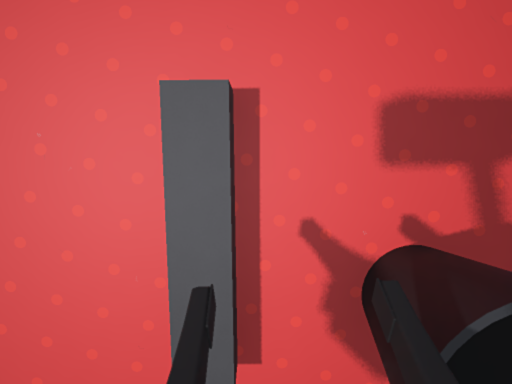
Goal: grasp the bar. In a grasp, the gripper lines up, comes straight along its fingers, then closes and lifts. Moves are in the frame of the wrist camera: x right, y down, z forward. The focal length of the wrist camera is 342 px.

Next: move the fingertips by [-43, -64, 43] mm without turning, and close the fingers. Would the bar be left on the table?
Yes.

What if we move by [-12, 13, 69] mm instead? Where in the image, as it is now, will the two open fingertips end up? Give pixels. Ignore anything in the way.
[207, 280] and [303, 276]

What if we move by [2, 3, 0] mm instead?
[220, 305] and [379, 299]

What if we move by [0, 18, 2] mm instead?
[215, 351] and [371, 346]

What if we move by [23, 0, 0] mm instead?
[289, 295] and [448, 289]

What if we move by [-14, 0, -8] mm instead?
[162, 304] and [334, 297]

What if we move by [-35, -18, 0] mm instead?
[102, 238] and [260, 232]

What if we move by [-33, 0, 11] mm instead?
[120, 285] and [264, 280]
